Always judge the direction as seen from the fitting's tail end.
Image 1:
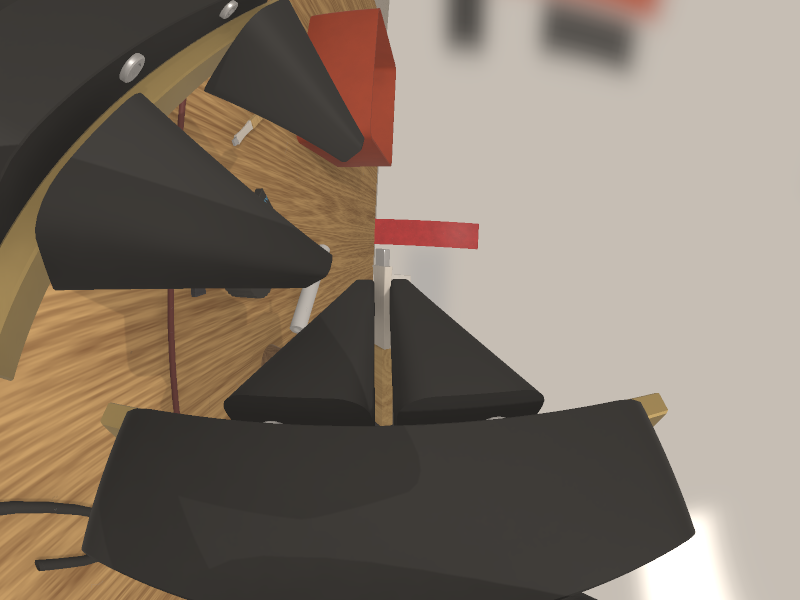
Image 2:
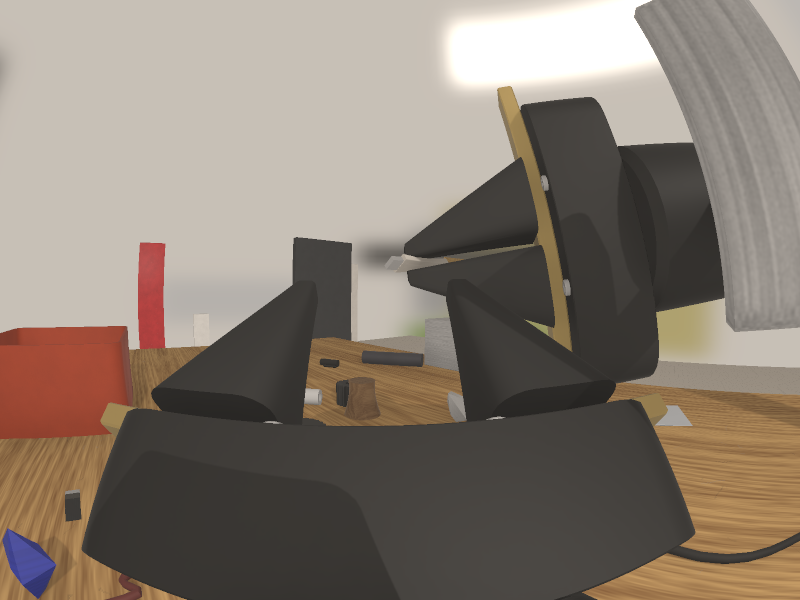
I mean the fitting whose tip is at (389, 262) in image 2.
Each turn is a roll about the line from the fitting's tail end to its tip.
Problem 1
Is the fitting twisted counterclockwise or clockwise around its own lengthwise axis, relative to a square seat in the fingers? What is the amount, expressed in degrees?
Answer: clockwise, 29°
